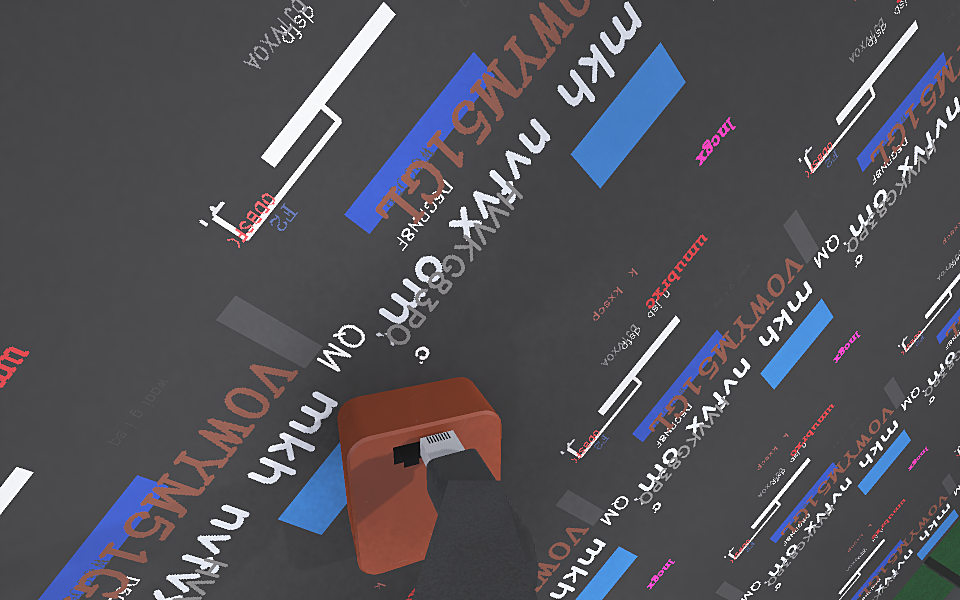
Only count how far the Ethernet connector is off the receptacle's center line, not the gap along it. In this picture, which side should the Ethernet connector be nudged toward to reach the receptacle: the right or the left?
It should be nudged toward the left.
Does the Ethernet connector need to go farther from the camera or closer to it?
Farther from the camera, by 0.8 mm.
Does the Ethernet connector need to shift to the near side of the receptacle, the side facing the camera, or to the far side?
far
